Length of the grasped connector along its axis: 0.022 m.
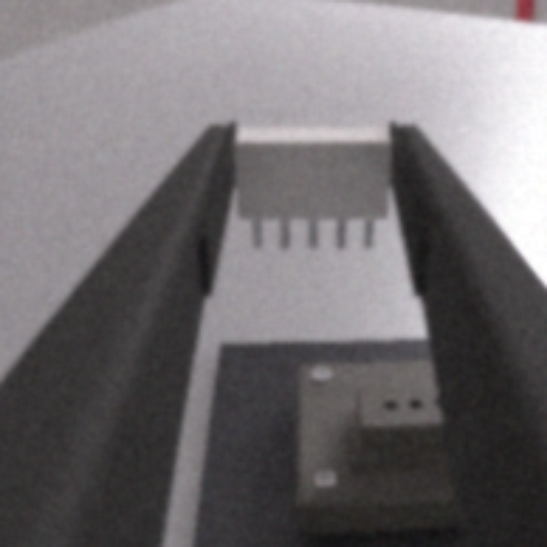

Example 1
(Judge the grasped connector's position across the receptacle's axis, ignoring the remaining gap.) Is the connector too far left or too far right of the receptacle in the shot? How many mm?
Left, 25.8 mm

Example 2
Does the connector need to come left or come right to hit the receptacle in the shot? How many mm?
Right, 25.8 mm

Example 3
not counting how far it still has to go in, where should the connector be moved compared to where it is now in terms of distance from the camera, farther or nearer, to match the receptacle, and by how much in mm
nearer, 6.6 mm

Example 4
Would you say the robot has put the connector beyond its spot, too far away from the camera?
Yes

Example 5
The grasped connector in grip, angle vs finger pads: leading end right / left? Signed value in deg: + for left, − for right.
0

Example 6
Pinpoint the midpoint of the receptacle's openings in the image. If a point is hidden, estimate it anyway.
[440, 402]

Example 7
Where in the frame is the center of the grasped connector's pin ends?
[312, 246]

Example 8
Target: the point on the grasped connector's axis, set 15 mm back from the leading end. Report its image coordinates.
[312, 172]

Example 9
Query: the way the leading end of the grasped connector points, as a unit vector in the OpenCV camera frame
[0.00, 0.92, 0.39]

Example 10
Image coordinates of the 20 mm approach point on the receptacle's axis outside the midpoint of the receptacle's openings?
[450, 323]

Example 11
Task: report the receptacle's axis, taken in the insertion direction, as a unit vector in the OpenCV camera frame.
[0.01, 0.92, 0.38]

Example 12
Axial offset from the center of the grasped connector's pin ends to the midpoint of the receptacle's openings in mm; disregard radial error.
31.3 mm

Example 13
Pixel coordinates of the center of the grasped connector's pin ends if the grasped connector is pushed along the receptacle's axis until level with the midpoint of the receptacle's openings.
[314, 375]

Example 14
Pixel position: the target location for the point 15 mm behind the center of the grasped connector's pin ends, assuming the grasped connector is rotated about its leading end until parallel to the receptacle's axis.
[312, 172]
